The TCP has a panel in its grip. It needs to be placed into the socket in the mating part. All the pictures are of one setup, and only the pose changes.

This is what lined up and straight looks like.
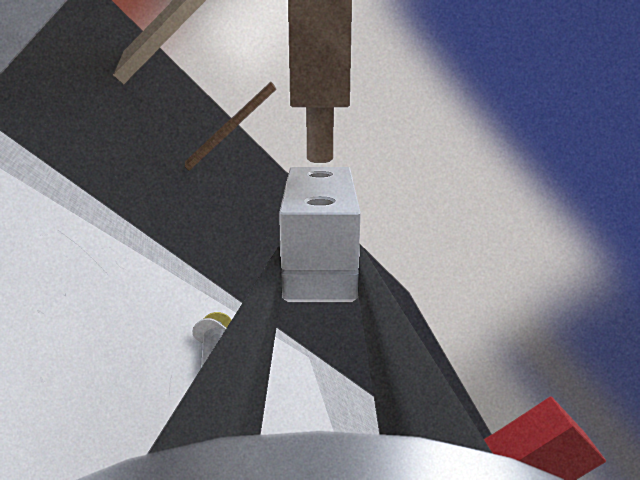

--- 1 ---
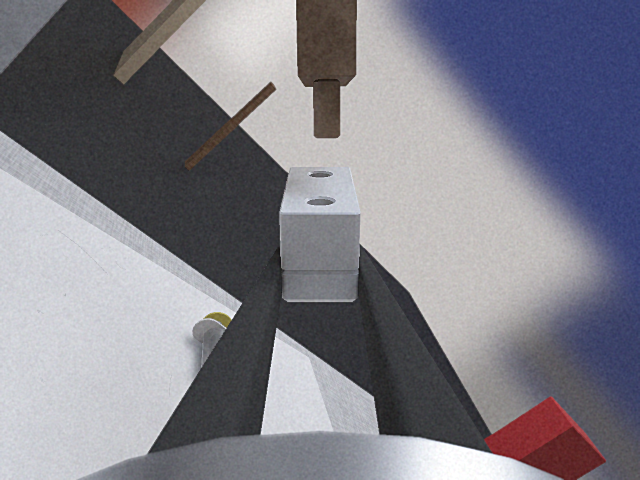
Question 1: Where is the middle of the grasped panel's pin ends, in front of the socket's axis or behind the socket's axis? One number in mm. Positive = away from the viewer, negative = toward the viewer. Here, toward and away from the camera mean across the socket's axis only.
2
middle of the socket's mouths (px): (319, 186)
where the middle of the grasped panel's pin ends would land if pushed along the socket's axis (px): (326, 184)
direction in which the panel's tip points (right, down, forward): [0.01, 0.97, 0.25]

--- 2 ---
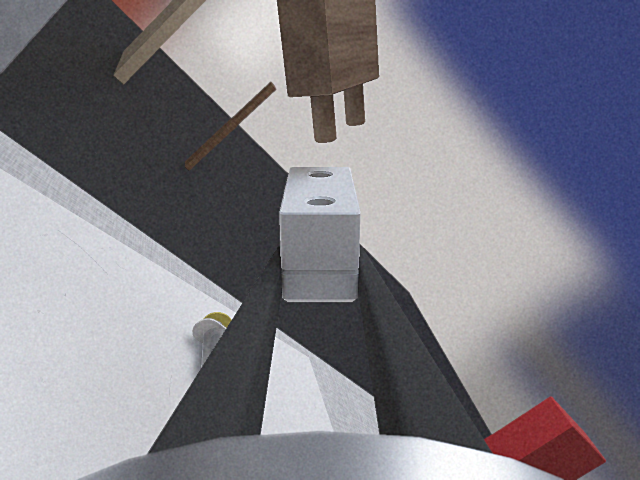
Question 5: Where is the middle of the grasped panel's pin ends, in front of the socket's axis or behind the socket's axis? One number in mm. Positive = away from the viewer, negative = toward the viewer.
24
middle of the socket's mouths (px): (319, 186)
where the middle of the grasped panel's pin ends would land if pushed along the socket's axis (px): (341, 165)
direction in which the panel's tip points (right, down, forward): [0.09, 0.93, 0.37]

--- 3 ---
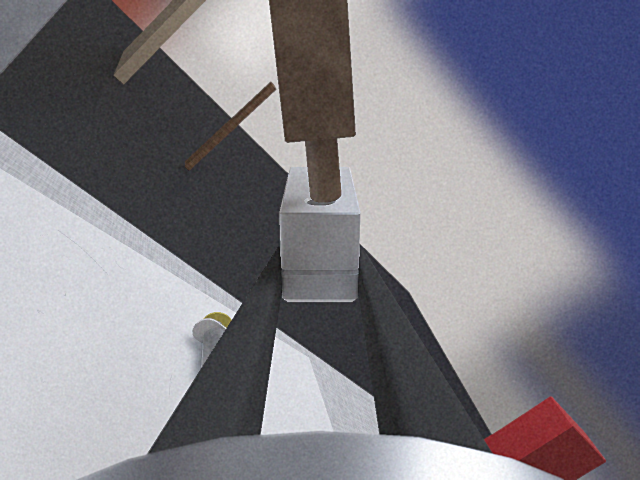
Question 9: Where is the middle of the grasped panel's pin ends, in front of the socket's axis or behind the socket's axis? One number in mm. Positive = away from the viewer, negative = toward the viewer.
-20
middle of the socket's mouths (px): (319, 186)
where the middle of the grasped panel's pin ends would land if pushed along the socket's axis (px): (325, 209)
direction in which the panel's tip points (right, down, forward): [0.09, 0.93, 0.36]

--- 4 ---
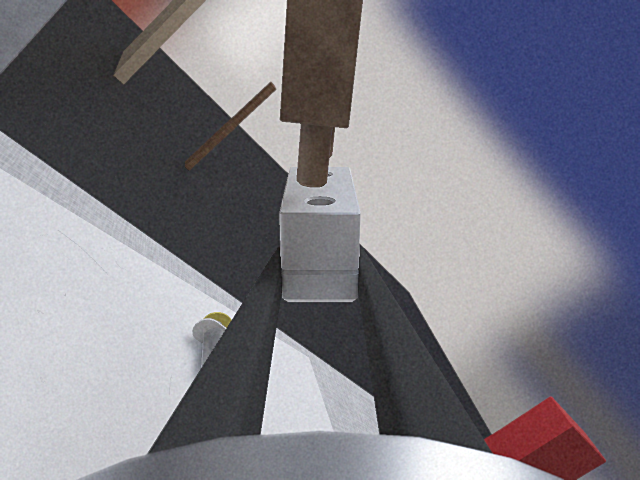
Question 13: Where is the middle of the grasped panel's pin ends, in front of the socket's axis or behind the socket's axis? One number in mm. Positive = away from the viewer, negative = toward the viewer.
-17
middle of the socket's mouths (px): (319, 186)
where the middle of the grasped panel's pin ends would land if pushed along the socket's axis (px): (316, 205)
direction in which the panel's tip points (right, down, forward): [-0.09, 0.92, 0.38]

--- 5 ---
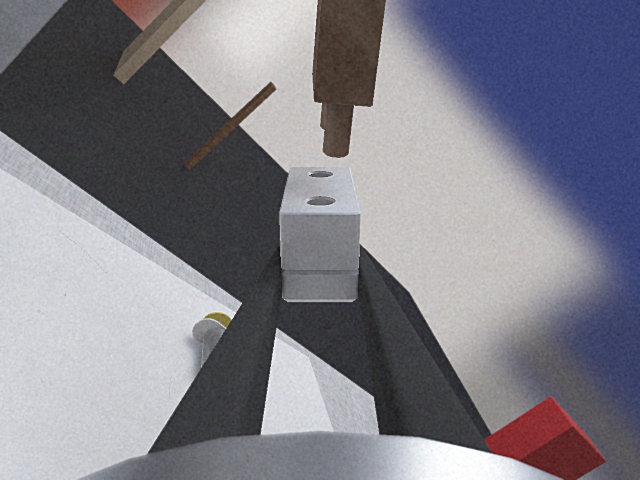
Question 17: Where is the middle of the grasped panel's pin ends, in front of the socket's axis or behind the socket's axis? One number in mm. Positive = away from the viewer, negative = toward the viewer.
2
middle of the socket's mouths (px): (319, 186)
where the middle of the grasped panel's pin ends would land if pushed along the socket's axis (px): (332, 183)
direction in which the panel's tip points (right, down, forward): [-0.08, 0.90, 0.43]

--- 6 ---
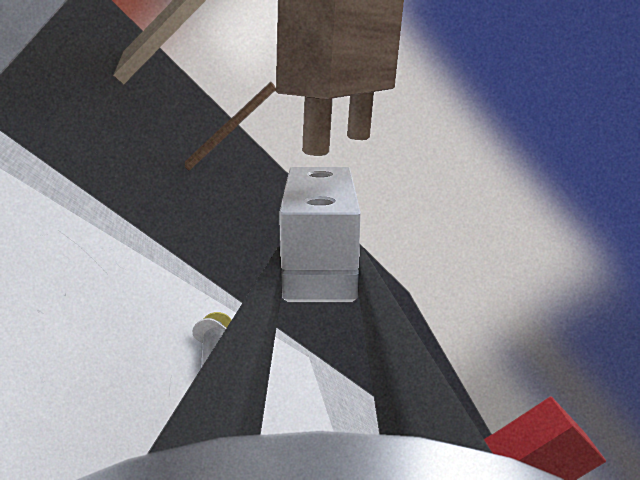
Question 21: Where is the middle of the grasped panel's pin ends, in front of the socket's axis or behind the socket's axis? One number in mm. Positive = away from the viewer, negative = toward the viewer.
-3
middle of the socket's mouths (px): (319, 186)
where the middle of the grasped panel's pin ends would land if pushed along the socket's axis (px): (338, 189)
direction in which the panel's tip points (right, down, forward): [-0.06, 0.93, 0.36]

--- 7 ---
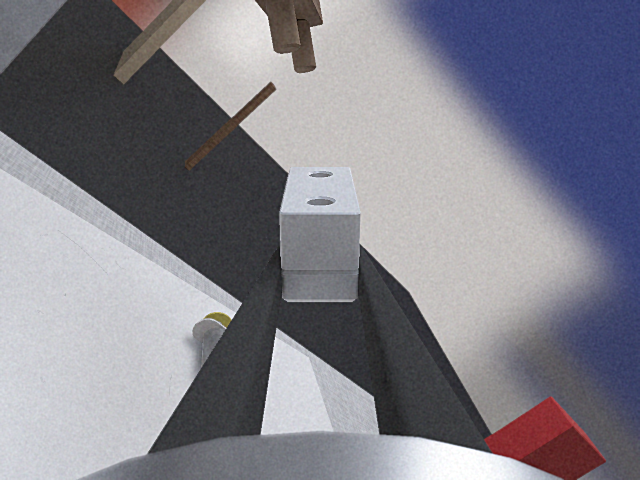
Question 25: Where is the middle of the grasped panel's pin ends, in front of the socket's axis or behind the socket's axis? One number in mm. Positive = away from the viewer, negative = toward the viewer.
6
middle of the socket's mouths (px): (319, 186)
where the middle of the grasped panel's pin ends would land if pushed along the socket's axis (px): (299, 181)
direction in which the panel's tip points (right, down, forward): [0.17, 0.98, 0.13]
